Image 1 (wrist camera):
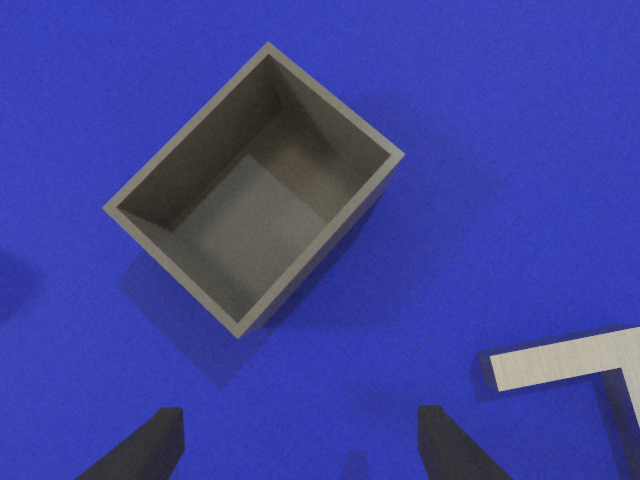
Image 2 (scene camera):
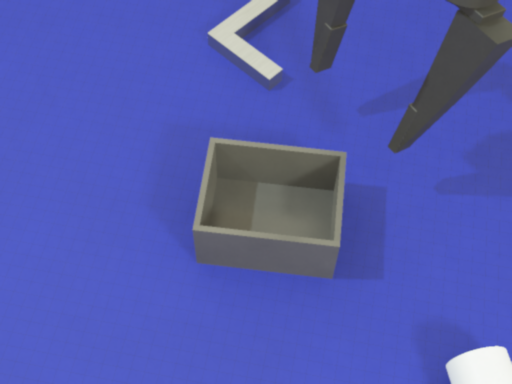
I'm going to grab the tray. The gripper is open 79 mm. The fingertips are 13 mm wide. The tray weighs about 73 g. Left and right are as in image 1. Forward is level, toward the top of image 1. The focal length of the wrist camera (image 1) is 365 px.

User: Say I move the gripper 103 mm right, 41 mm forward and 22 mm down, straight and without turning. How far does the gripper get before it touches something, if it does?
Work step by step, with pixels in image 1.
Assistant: Path of the gripper's tip: (300, 428) to (556, 303)
Height above the table: 55 mm to 33 mm
Nothing is in the way.
Answer: All the way
